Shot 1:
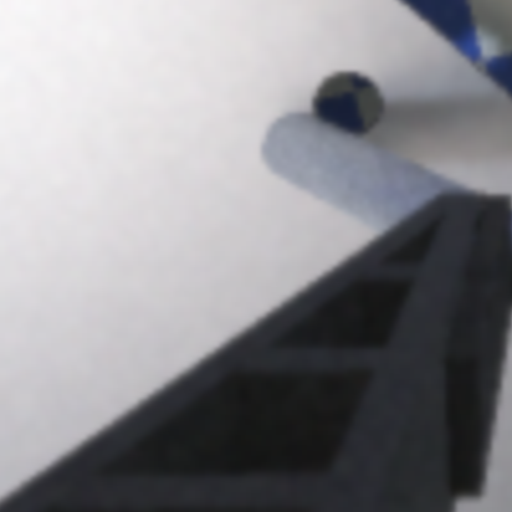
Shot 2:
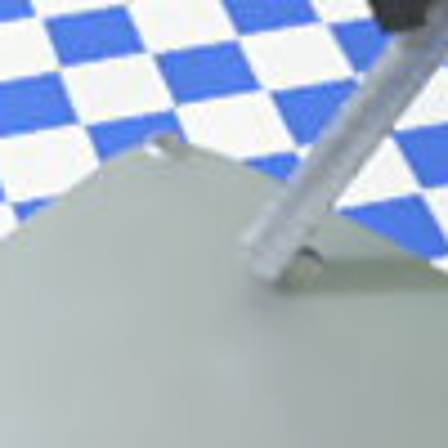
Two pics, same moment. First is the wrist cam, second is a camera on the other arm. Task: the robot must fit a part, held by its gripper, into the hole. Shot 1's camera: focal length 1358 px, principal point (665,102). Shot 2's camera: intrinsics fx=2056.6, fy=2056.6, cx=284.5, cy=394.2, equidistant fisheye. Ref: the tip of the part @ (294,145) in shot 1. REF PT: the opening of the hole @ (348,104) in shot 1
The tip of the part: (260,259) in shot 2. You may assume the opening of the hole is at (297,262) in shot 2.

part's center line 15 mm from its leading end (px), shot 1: (360,178)
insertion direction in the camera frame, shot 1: [-0.19, -0.29, 0.94]
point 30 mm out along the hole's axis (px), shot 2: (304,102)
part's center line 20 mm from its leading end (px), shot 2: (333,162)
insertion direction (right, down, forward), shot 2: [-0.03, 0.69, 0.72]
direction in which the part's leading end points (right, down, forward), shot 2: [-0.52, 0.65, 0.56]
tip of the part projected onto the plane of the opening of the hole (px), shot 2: (259,279)
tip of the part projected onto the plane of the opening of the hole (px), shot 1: (296,134)
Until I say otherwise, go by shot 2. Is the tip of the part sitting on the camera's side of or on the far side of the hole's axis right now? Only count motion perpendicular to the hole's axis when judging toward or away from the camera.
camera's side
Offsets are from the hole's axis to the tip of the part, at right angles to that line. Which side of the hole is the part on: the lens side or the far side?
the lens side
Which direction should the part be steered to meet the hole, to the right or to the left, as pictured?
It should be steered to the right.
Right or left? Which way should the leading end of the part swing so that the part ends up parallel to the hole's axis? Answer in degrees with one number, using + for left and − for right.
-29
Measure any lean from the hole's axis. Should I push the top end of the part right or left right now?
Left
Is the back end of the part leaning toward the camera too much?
No
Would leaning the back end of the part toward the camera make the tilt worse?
No
